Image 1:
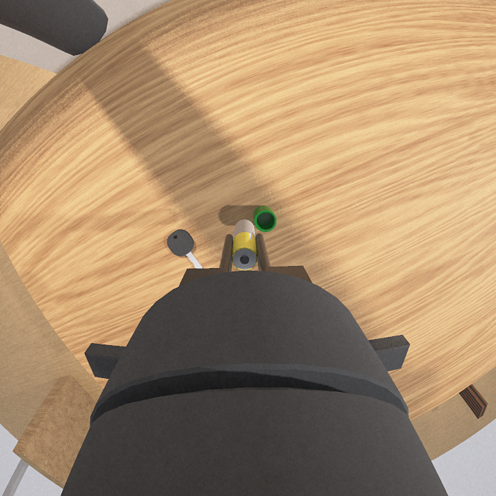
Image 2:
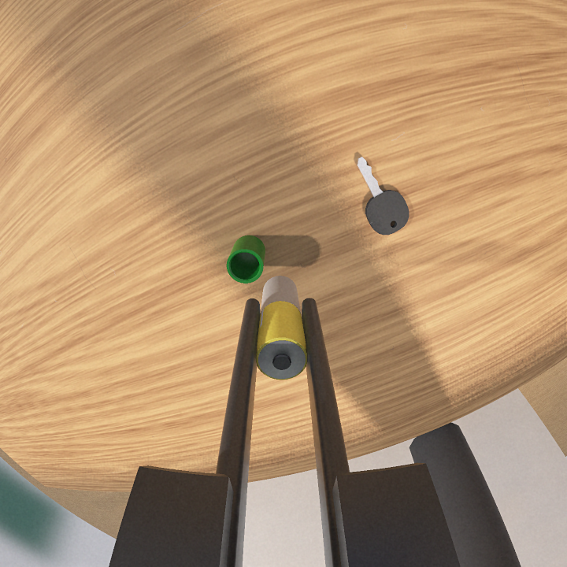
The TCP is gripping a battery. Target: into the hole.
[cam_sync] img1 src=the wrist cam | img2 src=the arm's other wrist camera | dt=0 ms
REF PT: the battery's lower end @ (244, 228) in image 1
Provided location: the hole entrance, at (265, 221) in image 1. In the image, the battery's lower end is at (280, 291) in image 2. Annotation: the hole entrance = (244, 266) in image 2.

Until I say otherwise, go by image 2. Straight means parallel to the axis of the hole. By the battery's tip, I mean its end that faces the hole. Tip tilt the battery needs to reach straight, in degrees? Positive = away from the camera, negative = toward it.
-5°
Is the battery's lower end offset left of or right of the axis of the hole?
right
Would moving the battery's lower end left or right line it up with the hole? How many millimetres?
left, 17 mm
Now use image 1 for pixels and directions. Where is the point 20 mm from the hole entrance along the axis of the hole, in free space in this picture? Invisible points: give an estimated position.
(267, 227)
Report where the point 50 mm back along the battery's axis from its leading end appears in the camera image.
(244, 259)
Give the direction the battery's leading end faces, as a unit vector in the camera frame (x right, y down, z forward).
[-0.01, -0.40, 0.91]
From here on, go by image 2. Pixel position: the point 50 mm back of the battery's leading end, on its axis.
(281, 360)
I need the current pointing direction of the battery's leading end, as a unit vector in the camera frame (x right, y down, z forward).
[-0.02, -0.35, 0.94]
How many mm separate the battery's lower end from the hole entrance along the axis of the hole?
26 mm
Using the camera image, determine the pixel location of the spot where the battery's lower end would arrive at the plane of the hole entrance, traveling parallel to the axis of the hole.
(279, 267)
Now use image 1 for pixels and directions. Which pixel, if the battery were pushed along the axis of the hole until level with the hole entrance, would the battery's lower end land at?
(244, 220)
